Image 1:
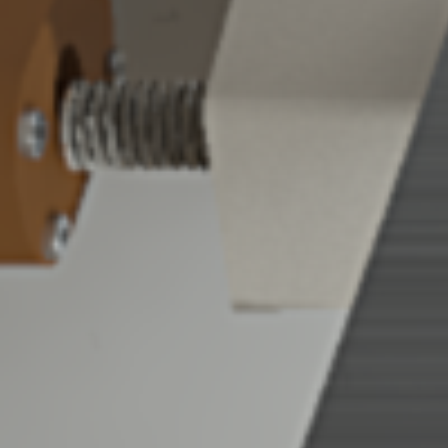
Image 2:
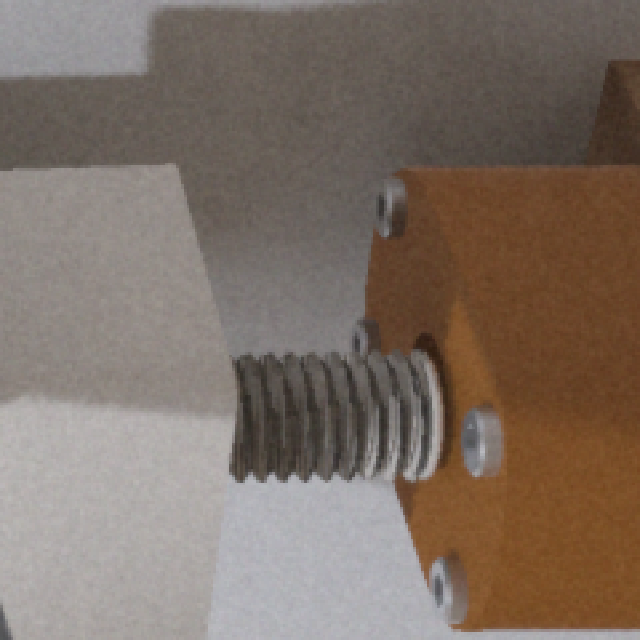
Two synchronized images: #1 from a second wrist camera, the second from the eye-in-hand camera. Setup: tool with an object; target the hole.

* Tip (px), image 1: (74, 124)
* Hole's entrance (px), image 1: (68, 92)
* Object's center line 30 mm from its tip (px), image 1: (351, 127)
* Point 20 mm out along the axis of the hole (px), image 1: (251, 93)
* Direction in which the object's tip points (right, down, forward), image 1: [-1.00, -0.01, 0.02]
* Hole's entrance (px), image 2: (426, 403)
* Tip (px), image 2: (426, 414)
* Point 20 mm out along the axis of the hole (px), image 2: (166, 405)
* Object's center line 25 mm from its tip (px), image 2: (94, 420)
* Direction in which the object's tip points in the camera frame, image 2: [1.00, -0.02, 0.01]
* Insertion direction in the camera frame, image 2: [1.00, -0.01, 0.01]
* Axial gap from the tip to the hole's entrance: 1.1 mm
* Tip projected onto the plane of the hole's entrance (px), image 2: (440, 414)
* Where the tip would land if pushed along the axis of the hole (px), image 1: (63, 124)

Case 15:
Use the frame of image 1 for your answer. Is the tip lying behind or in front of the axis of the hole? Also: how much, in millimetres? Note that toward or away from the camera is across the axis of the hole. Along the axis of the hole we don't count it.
In front, 1.6 mm

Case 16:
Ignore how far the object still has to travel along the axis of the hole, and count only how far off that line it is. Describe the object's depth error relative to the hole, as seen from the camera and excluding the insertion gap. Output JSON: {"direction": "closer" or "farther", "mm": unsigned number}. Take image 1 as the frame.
{"direction": "closer", "mm": 1.6}

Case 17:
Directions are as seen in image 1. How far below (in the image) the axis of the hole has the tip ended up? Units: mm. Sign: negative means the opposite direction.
3.5

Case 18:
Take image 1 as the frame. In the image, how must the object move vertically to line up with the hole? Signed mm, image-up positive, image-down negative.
+3.5 mm
